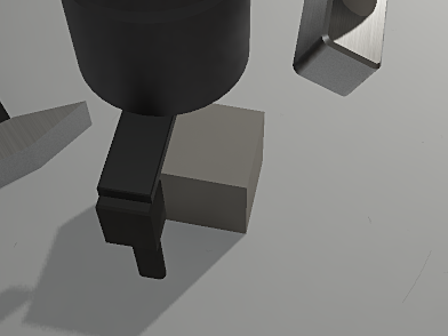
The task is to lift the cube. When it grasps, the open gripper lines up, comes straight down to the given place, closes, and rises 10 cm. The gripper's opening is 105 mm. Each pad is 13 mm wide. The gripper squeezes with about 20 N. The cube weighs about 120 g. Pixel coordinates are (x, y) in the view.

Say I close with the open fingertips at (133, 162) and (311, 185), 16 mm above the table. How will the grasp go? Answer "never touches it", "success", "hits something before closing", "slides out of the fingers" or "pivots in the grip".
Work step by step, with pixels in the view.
Way in: clear.
The fingers overlap it by 36 mm from their tips.
Width at the pads: 51 mm
Once gripped, the pads press on it head-on.
Weight: about 120 g
Center of mass: (211, 166), 3 mm horizontally from the middle of where it's gripped
The pads can hold that.
Answer: success
